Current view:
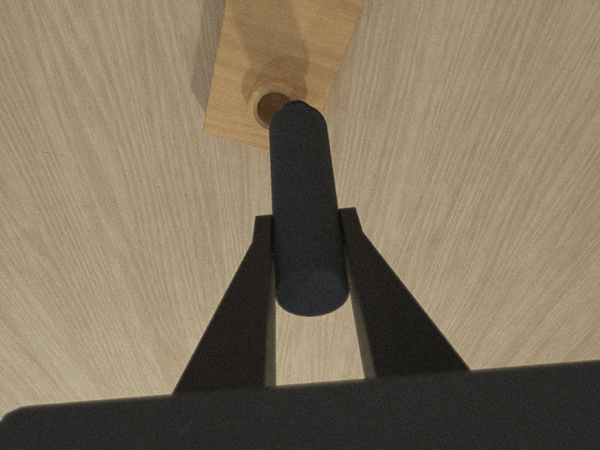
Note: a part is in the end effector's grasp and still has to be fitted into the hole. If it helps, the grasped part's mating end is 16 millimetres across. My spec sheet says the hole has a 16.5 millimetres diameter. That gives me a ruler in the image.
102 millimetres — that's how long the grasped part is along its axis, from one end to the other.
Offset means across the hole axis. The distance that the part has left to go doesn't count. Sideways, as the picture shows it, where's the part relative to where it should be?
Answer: Too far right

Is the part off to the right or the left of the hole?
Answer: It's off to the right.

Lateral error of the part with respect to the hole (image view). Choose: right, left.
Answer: Right

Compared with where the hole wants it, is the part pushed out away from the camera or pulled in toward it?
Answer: Pushed out

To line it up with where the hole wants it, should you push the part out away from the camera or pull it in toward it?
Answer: Pull in

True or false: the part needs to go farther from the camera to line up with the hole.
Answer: False
